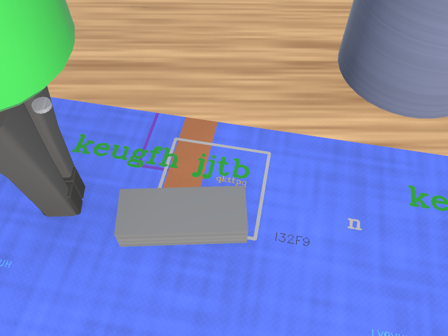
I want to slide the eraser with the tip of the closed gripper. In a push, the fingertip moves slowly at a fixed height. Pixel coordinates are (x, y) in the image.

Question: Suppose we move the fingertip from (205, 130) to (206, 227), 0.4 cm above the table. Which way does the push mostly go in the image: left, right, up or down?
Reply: down

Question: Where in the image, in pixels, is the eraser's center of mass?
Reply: (183, 215)

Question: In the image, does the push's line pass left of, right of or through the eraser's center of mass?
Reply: Right of it

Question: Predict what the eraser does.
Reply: It slides, and turns clockwise by about 40° (seen from above).
